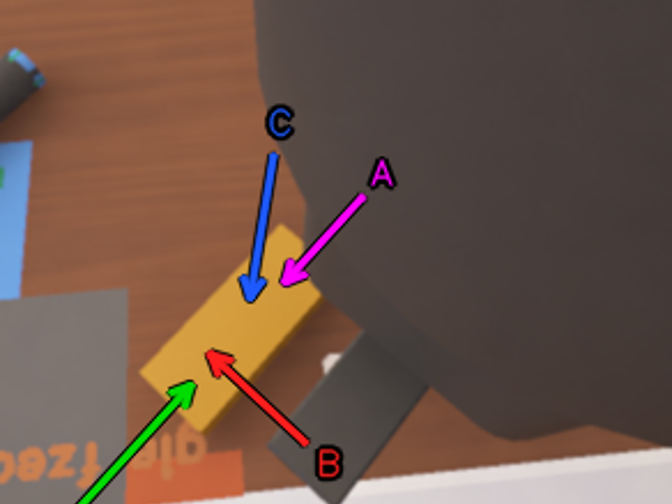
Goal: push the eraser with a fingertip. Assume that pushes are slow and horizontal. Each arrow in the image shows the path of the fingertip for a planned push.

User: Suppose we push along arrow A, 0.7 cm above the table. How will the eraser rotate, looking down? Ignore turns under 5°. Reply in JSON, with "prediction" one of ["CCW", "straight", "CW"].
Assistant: {"prediction": "straight"}
